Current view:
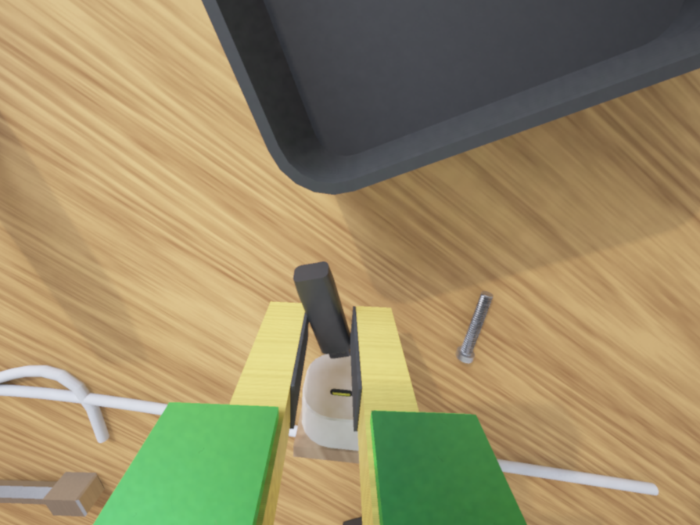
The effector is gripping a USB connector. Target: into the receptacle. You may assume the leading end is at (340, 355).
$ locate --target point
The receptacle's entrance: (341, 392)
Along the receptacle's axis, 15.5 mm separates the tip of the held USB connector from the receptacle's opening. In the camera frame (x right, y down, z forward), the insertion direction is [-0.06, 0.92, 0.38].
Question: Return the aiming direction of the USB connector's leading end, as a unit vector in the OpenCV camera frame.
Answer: [0.19, 0.78, 0.59]

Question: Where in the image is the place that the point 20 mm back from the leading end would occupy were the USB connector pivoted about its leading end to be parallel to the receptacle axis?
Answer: (343, 310)

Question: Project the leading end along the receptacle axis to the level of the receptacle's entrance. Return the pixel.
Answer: (338, 386)

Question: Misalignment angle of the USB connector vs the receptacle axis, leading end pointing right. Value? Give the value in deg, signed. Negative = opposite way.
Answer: 14

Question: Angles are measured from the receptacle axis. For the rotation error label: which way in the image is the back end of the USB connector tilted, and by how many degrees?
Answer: Left, 14°

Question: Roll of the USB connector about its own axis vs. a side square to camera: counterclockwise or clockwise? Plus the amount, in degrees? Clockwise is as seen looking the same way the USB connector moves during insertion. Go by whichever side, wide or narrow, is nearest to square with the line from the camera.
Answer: 16° clockwise

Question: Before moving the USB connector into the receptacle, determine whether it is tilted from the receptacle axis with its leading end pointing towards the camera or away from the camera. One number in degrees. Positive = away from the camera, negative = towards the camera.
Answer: 15

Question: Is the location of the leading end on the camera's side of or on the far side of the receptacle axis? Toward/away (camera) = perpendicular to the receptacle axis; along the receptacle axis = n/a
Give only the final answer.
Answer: far side

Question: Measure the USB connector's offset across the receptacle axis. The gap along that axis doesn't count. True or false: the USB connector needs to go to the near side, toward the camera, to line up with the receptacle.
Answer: True
